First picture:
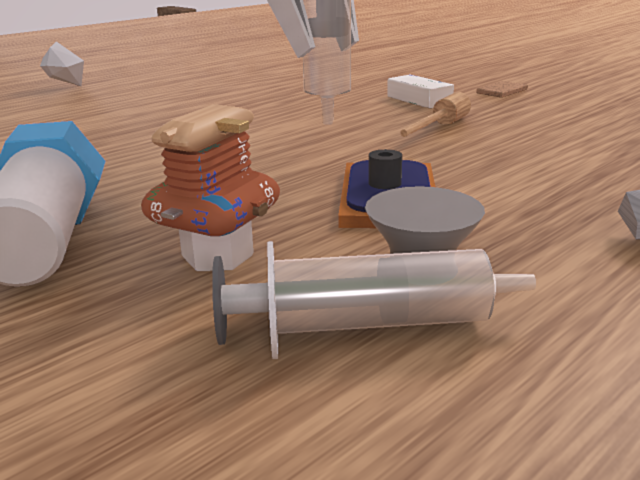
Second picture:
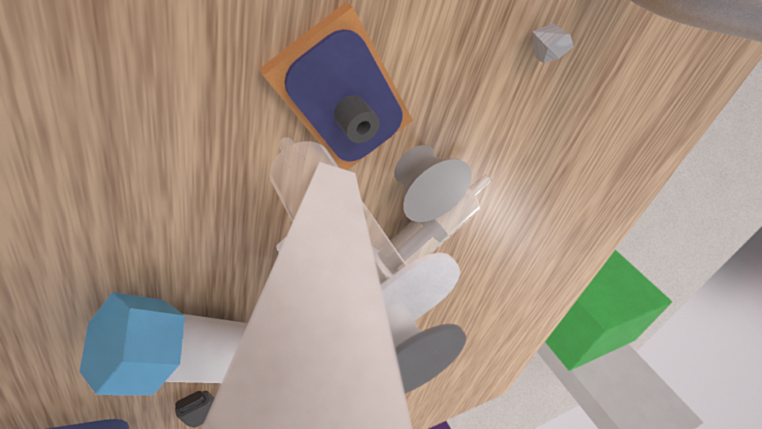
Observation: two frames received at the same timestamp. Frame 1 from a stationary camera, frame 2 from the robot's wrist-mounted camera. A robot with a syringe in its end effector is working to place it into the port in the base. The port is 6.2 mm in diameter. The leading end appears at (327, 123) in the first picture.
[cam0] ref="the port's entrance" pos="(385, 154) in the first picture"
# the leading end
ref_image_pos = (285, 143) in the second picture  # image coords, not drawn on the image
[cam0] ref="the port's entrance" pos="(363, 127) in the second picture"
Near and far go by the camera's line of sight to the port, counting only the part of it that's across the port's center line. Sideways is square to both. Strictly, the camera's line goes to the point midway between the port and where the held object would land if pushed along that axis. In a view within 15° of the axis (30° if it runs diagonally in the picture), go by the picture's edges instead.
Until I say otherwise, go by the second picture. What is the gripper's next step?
Shift the syringe 27 mm right and 22 mm to the far side. Then slide it straight in.
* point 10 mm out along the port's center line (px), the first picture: (386, 131)
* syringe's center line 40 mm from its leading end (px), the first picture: (326, 31)
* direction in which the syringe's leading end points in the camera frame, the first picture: [0.02, 0.90, 0.43]
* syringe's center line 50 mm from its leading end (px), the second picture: (344, 240)
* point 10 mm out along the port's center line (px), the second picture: (375, 141)
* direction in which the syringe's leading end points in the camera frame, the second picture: [-0.46, -0.65, 0.61]
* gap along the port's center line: 7 mm
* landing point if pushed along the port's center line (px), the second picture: (278, 132)
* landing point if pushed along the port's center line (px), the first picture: (328, 138)
